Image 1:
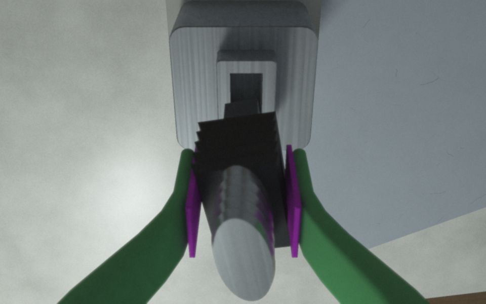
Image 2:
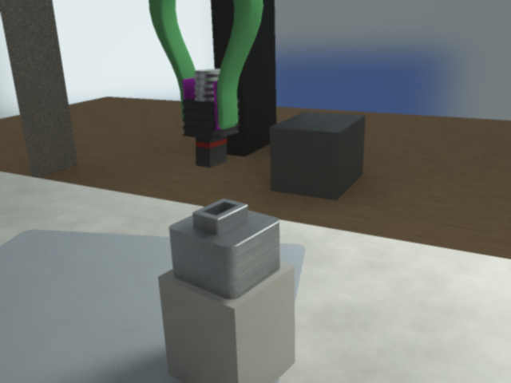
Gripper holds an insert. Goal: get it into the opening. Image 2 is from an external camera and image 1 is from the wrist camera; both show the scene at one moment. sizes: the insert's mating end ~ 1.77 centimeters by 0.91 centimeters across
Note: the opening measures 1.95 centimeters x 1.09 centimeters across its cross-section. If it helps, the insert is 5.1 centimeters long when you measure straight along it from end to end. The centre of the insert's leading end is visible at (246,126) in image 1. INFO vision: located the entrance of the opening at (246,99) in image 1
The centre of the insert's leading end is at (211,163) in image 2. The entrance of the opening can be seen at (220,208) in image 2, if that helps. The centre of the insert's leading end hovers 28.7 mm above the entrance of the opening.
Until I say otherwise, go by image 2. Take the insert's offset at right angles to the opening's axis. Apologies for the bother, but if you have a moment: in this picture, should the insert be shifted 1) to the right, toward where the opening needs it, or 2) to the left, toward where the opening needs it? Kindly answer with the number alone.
1
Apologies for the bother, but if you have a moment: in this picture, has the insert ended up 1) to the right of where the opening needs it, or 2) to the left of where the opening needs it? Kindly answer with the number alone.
2
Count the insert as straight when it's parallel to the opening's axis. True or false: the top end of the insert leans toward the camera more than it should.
False
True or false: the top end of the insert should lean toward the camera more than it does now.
True
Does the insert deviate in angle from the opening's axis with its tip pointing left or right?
left
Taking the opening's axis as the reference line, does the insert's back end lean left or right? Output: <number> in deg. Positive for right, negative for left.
3.5
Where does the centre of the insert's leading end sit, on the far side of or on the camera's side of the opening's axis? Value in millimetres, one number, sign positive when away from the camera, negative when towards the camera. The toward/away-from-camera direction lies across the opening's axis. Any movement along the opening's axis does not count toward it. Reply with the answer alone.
-4.0
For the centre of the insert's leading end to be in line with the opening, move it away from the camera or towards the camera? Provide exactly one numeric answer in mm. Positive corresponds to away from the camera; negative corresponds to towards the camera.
4.0
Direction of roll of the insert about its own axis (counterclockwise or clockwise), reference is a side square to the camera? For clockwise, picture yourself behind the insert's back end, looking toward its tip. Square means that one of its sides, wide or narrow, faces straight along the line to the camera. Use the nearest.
clockwise
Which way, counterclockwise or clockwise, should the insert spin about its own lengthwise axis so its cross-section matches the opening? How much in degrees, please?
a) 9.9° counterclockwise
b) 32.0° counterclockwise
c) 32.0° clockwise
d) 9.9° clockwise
d
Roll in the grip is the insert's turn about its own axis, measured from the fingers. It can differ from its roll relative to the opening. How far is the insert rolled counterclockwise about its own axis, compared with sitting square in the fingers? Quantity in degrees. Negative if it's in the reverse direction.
10.0
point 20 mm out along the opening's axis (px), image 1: (246,128)
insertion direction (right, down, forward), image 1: [0.00, -0.52, 0.85]
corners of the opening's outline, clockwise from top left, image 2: (202,211), (224,201), (238,205), (216,215)
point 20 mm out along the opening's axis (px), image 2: (218,176)
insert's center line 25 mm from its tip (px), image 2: (211,119)
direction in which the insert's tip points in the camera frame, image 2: [-0.03, 0.96, 0.29]
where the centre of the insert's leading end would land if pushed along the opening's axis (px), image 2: (214,211)
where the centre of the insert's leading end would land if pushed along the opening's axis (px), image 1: (246,85)
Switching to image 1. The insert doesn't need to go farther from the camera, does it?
Yes, it does.
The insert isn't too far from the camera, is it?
No, it isn't.
